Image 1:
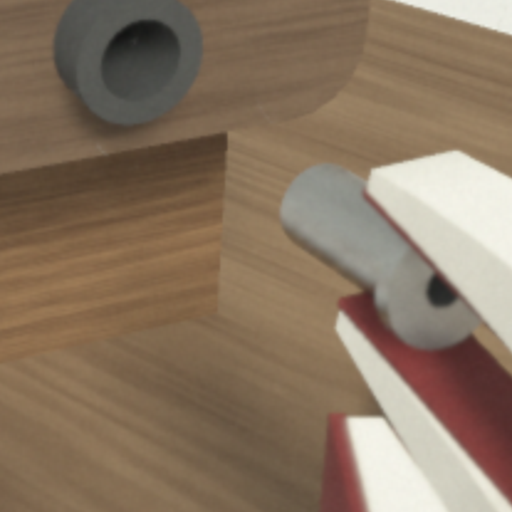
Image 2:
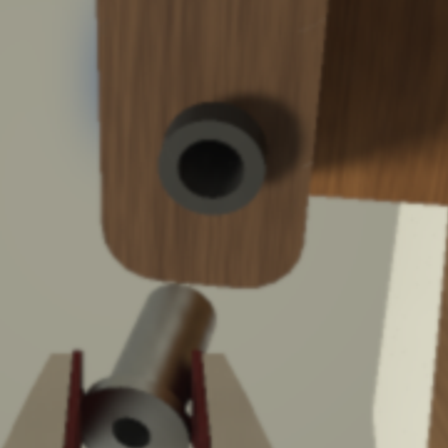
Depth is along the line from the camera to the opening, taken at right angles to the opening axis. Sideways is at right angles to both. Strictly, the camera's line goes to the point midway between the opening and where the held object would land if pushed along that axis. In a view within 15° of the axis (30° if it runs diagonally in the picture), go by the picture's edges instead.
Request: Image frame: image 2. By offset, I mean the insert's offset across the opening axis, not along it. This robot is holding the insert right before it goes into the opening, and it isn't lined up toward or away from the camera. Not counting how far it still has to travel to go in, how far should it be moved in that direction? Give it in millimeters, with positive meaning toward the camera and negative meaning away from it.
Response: -1 mm
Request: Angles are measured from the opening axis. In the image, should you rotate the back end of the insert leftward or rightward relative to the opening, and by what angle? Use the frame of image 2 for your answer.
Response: Rightward, 7°
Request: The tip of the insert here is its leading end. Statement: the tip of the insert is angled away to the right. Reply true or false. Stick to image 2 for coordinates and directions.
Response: true
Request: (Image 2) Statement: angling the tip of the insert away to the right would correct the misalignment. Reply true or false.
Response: false
